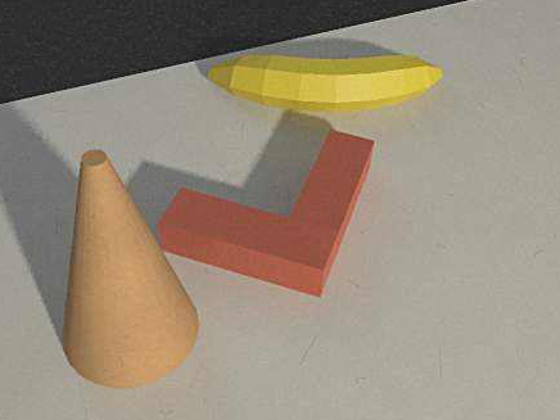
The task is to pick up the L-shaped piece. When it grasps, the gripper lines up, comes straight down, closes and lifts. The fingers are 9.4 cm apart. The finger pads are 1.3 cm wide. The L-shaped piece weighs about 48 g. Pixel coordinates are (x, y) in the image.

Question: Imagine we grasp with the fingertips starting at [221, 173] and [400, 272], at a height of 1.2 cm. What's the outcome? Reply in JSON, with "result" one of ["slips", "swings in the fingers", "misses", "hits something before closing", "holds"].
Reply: {"result": "holds"}
